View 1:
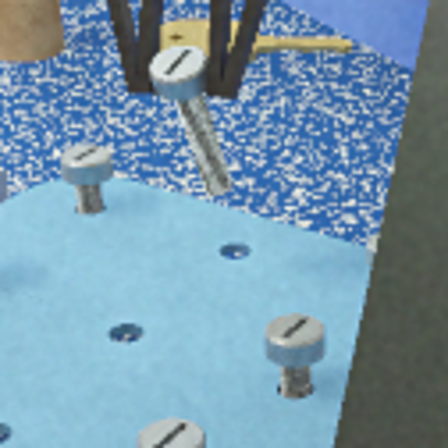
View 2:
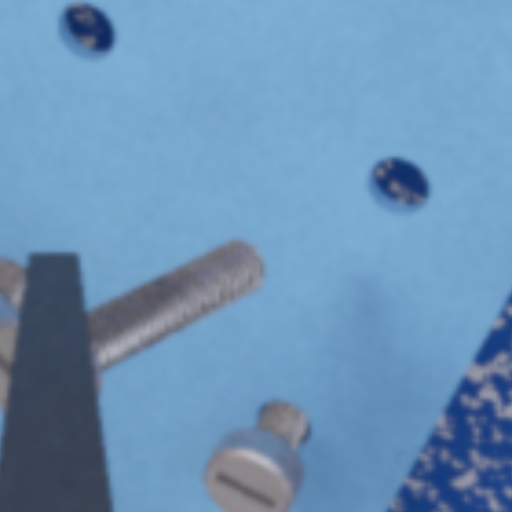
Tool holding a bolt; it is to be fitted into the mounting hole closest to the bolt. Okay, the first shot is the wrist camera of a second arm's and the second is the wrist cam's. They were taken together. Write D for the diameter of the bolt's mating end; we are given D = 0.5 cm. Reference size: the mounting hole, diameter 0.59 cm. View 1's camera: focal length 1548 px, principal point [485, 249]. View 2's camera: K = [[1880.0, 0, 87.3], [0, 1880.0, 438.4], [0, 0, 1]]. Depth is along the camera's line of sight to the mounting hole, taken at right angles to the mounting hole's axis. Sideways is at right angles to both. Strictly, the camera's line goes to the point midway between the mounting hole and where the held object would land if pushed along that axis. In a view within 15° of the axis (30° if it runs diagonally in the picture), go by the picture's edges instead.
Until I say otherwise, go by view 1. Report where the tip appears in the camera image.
[219, 186]
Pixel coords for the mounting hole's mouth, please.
[235, 251]
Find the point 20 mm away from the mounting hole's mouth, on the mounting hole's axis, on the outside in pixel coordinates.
[233, 151]
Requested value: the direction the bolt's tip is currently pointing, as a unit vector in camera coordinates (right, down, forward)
[0.12, 0.68, 0.72]
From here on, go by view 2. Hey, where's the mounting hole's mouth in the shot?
[398, 186]
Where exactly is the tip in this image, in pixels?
[244, 264]
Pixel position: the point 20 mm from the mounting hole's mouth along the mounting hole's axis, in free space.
[328, 303]
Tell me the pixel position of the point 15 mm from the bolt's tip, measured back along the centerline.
[129, 323]
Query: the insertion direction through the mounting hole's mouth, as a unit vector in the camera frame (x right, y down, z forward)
[0.41, -0.59, 0.70]
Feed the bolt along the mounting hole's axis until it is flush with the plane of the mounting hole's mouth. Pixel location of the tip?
[309, 167]
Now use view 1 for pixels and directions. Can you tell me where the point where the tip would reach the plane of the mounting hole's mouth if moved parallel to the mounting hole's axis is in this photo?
[221, 273]
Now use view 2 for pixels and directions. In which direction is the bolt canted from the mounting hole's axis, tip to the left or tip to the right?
Right
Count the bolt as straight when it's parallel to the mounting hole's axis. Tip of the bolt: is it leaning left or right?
Right.
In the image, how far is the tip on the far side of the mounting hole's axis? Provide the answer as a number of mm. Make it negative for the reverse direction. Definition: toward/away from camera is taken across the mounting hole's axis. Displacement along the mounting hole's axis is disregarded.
3.4
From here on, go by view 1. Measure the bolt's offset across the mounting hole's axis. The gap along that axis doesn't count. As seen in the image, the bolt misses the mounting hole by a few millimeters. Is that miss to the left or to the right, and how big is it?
To the left, 2.5 mm
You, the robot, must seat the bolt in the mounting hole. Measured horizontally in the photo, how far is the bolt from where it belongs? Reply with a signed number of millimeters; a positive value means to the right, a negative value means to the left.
-2.5 mm
